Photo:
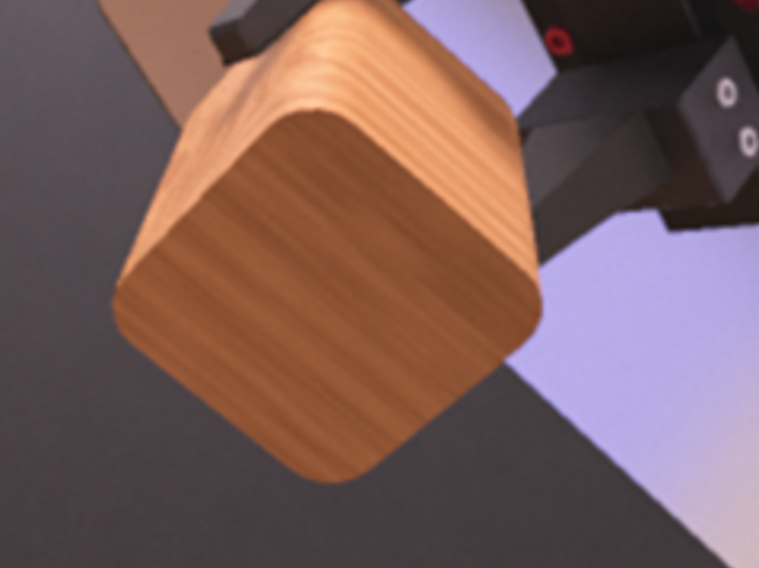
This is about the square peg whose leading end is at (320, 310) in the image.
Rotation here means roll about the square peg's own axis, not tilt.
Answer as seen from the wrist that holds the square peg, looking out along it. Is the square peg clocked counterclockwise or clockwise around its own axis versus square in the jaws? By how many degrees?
19.0° clockwise
